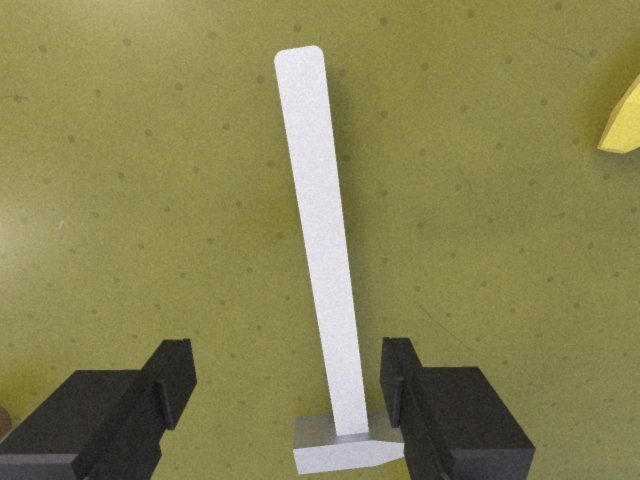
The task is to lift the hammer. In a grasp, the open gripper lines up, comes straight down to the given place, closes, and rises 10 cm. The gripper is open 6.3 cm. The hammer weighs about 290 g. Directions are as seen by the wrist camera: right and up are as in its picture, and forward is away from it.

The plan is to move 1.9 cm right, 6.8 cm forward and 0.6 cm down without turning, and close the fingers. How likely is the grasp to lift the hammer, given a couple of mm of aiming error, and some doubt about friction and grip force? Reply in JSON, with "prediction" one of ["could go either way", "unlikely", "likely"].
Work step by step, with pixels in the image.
Open fingertips: (278, 323) and (389, 322)
Their height above the table: 0.8 cm
Way in: clear.
The fingers overlap it by 0.9 cm from their tips.
Width at the pads: 2.2 cm
Once gripped, the pads press on it head-on.
Weight: about 290 g
Center of mass: (347, 419), 7.0 cm horizontally from the middle of where it's gripped
The pads can hold that.
Answer: {"prediction": "likely"}

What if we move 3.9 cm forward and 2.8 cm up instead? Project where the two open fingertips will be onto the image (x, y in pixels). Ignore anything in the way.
(229, 266) and (364, 265)

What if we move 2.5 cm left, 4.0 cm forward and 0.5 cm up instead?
(177, 315) and (311, 315)

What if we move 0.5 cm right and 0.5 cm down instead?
(210, 373) and (396, 372)

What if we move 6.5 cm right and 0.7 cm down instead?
(388, 380) and (573, 378)
